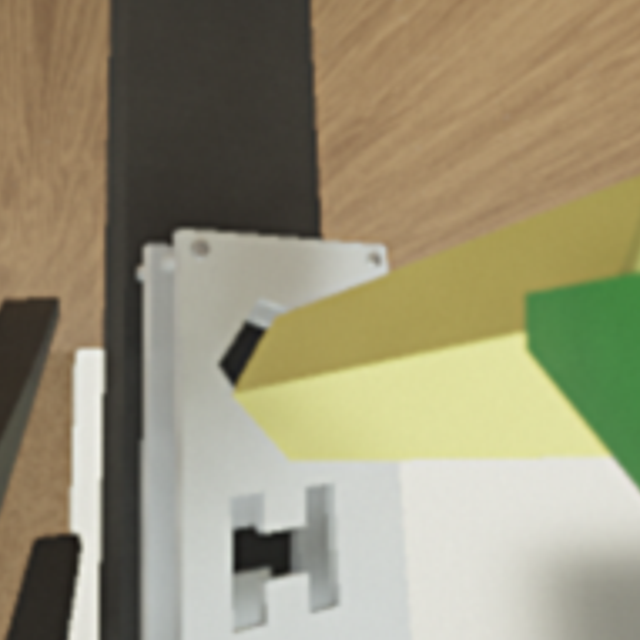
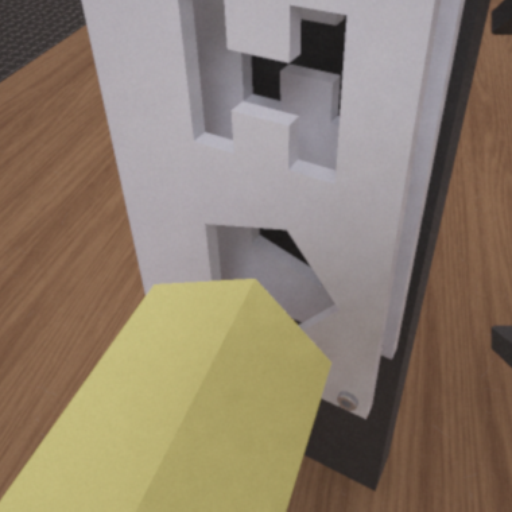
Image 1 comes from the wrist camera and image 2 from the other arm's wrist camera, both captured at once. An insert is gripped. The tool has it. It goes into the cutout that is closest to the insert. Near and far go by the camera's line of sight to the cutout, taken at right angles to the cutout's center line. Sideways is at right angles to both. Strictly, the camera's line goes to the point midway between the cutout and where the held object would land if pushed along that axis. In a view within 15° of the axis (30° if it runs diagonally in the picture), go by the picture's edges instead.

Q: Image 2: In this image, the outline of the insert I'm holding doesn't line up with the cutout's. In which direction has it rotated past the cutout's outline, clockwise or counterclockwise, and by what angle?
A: Counterclockwise, 4°.
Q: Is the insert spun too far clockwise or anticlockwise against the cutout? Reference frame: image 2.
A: anticlockwise
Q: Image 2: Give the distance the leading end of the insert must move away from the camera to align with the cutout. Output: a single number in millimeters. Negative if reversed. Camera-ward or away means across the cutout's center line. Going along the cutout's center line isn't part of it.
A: +10.2
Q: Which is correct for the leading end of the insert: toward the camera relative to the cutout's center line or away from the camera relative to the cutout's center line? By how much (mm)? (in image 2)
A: toward, 10.2 mm
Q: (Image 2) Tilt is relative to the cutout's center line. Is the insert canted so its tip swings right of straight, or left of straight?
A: Left
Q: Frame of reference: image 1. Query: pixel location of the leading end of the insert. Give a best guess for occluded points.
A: x=302, y=385
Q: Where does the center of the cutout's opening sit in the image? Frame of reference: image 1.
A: x=280, y=362
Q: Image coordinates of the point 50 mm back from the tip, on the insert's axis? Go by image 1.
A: x=390, y=367
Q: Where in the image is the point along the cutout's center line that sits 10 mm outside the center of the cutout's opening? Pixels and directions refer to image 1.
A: x=298, y=359
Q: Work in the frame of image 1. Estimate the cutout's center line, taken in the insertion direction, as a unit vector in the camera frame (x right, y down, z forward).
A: [-0.66, 0.25, 0.71]
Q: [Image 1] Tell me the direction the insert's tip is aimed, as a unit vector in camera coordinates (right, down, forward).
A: [-0.53, 0.27, 0.81]
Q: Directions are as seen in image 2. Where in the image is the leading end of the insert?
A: x=238, y=335
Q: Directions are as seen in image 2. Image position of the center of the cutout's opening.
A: x=264, y=280
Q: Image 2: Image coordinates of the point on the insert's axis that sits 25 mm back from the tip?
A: x=182, y=449
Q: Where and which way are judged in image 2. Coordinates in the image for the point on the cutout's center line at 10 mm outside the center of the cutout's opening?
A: x=243, y=308
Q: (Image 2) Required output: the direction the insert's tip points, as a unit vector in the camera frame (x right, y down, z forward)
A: [0.31, -0.56, 0.77]
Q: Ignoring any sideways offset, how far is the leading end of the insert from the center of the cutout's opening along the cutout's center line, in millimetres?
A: 22.5 mm
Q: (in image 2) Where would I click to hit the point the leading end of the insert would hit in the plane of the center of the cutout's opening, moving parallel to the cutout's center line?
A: x=288, y=266
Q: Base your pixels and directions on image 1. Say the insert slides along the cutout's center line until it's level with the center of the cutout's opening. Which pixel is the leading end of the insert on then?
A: x=260, y=391
